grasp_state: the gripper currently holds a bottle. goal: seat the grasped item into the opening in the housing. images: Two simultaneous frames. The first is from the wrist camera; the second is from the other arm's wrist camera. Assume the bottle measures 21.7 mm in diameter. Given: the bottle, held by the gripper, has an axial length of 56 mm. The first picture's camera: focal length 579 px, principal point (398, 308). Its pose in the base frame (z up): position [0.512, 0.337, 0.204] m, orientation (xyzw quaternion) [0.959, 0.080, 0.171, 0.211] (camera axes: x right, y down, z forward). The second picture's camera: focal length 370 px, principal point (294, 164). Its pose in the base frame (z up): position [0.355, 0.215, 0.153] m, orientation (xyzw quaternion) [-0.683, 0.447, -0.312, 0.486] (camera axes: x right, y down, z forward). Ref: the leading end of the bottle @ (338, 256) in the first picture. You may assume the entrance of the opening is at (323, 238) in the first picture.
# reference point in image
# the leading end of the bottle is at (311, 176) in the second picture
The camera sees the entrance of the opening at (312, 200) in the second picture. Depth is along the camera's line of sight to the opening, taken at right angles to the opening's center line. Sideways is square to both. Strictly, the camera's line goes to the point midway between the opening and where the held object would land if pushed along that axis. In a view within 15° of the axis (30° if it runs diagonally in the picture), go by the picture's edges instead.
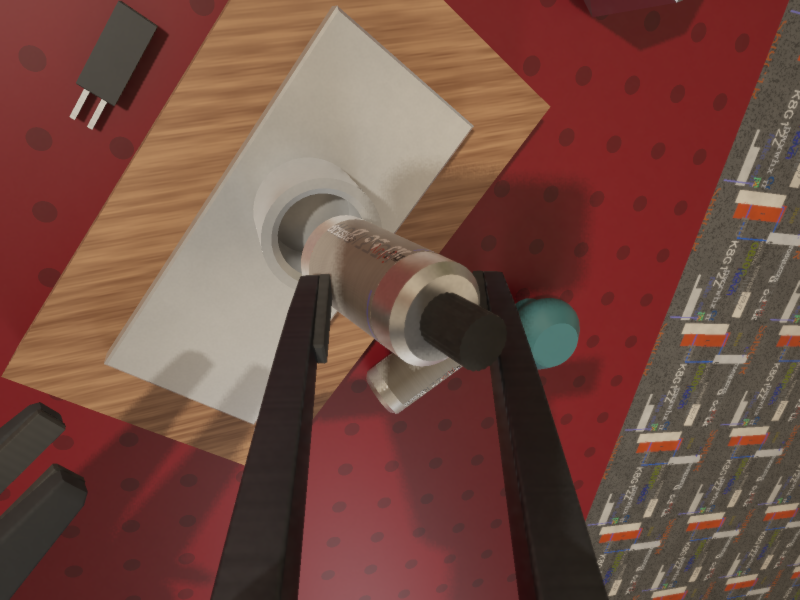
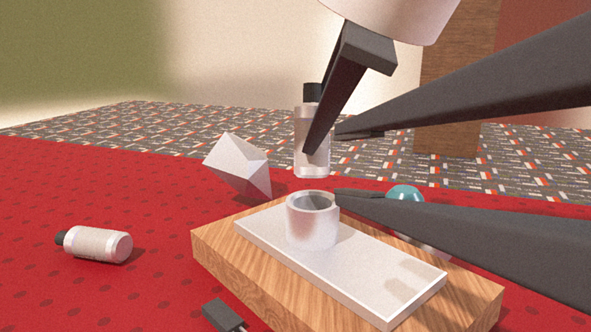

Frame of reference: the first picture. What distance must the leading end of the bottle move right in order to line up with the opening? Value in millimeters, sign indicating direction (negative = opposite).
-1.0

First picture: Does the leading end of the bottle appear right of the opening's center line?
yes

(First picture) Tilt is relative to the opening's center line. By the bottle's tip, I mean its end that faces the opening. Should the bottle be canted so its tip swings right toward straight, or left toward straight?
Right

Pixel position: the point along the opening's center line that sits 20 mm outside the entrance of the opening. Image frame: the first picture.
(338, 266)

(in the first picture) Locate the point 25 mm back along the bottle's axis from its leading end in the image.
(391, 288)

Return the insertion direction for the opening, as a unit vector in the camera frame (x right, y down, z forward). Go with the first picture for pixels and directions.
[-0.29, -0.43, 0.85]

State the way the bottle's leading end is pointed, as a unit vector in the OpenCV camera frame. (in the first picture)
[-0.54, -0.34, 0.77]

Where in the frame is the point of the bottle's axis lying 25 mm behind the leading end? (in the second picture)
(312, 135)

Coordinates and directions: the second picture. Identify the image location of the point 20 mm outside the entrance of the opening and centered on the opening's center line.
(312, 169)

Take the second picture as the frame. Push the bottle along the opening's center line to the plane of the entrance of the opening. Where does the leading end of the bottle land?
(311, 199)

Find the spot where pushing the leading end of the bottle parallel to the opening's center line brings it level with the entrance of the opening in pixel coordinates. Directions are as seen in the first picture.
(326, 236)

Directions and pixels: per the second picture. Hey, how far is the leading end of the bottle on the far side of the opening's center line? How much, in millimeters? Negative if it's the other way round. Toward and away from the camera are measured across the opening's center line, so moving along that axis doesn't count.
1.0

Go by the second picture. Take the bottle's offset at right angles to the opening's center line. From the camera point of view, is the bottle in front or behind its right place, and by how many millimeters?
Behind, 1.0 mm
